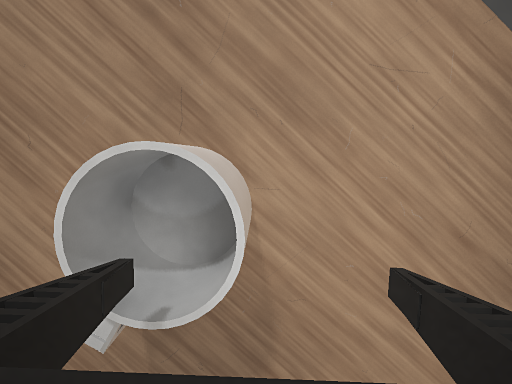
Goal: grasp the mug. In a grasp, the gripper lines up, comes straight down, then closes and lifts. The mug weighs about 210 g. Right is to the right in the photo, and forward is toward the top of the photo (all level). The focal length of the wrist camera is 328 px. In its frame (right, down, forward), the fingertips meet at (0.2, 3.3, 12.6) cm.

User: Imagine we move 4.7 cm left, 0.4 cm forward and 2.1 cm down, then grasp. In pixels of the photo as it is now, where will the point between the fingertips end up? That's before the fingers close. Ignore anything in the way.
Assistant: (155, 250)

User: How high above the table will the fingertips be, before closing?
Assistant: 7.3 cm

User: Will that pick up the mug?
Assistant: Yes

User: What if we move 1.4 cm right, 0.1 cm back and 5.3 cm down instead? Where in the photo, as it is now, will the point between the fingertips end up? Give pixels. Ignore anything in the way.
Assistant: (286, 243)

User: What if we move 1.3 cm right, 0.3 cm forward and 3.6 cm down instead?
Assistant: (287, 243)

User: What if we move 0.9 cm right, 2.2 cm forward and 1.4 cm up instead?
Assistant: (285, 229)

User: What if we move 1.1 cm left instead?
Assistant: (231, 277)

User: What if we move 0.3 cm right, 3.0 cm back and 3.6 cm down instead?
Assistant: (267, 307)

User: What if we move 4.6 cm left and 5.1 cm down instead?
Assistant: (177, 241)

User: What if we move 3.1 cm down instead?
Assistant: (261, 253)

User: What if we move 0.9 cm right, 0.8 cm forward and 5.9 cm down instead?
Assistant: (278, 224)
